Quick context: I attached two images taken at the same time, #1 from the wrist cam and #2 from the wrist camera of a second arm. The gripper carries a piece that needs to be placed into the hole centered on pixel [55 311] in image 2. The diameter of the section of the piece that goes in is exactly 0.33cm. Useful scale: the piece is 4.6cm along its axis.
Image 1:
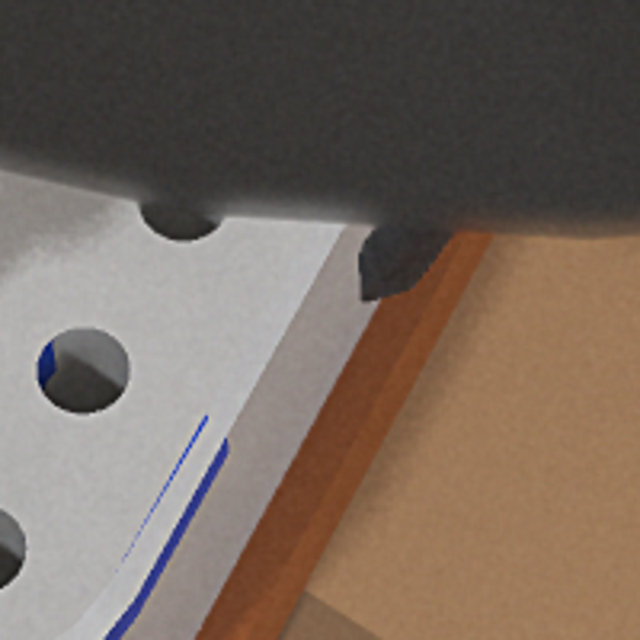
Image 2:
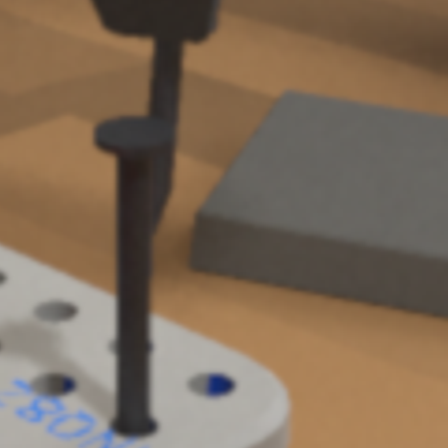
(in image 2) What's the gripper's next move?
Swing the piece's rear end 5 degrees to the left and 12 degrees toward the viewer, pivoting on its tip. Shift the piece 10.4 mm to the left and 6.5 mm toward the viewer. Then slide it straight in.
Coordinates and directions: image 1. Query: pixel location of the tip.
(364, 298)
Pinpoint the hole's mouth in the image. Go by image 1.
(183, 199)
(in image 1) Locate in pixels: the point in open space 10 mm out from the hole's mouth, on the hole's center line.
(180, 117)
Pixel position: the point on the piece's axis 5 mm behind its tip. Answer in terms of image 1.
(391, 262)
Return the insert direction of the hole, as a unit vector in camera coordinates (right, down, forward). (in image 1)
[-0.10, 0.34, 0.94]
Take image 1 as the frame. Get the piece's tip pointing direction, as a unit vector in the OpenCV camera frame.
[-0.32, 0.32, 0.89]
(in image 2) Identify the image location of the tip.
(153, 234)
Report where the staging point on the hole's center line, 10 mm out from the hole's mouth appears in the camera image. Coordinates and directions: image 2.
(53, 224)
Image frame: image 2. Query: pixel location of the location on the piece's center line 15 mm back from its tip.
(164, 95)
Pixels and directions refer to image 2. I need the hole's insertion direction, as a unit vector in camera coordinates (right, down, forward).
[0.02, 0.91, 0.41]
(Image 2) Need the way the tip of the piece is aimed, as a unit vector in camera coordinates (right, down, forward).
[-0.07, 0.97, 0.21]
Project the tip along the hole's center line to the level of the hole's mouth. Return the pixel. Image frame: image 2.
(153, 282)
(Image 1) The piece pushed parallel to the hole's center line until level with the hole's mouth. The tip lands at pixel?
(360, 340)
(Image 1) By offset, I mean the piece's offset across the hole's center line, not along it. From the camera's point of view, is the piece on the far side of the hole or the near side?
The near side
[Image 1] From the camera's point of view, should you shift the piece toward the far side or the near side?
The far side
